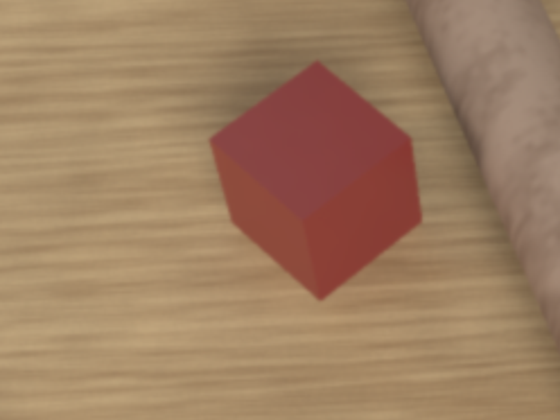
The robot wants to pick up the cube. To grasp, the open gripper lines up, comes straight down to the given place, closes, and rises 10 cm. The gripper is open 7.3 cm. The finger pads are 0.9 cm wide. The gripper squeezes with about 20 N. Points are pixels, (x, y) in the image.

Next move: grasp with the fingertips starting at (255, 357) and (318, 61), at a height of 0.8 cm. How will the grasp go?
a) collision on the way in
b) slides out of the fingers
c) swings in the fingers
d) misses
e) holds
e
